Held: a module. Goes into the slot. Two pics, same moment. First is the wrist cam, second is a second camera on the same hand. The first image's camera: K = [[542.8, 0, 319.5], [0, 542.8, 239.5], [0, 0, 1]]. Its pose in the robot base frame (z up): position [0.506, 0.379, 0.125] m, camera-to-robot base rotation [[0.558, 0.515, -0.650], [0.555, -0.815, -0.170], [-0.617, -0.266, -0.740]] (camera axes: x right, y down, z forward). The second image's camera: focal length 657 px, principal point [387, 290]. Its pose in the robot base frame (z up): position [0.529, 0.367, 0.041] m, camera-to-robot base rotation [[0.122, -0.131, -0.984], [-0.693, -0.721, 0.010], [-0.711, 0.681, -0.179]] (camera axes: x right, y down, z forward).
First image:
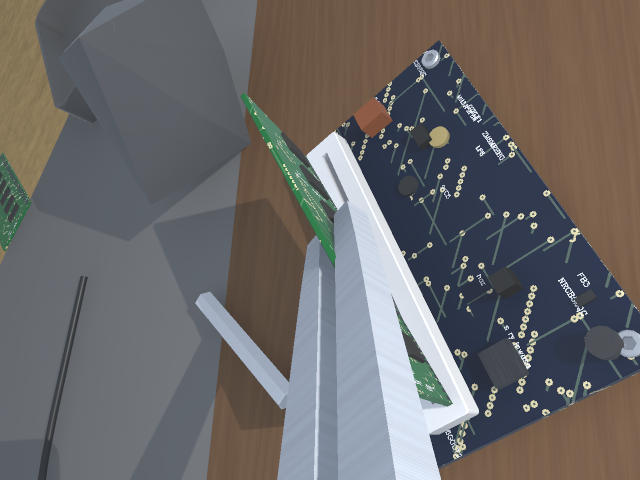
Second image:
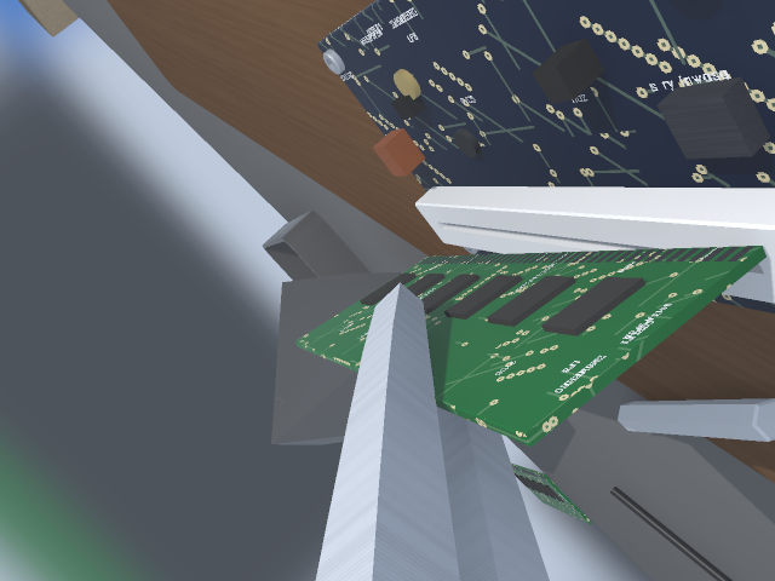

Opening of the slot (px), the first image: [371, 259]
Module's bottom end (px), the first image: [367, 264]
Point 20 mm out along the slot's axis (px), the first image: [332, 242]
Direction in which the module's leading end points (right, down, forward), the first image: [0.42, 0.33, 0.85]
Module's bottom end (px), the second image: [540, 256]
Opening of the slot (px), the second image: [545, 239]
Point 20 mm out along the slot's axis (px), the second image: [473, 310]
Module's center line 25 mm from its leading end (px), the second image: [436, 327]
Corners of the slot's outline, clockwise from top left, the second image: [438, 222], [746, 258], [754, 272], [443, 229]
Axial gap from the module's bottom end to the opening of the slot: 4 mm
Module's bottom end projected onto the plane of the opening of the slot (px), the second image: [555, 240]
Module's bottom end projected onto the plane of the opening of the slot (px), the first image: [375, 268]
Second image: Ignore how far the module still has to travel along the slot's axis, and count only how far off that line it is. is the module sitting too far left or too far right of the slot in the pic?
too far right
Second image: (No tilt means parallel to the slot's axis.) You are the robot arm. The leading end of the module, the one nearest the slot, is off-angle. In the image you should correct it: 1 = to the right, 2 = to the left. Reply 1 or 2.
2
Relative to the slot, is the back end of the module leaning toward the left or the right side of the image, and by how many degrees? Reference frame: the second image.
Toward the left side, 9 degrees
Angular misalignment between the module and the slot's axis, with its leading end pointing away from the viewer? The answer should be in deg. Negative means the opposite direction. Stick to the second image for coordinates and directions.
10
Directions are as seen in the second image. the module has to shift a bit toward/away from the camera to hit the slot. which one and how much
away, 3 mm
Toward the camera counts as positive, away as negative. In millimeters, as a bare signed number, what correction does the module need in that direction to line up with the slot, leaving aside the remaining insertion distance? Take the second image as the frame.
-3
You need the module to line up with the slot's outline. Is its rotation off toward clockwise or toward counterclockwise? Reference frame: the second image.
It's off toward counterclockwise.
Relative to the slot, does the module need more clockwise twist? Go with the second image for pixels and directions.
Yes.
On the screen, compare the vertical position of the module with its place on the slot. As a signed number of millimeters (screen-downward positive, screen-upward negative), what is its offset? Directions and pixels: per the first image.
+2 mm
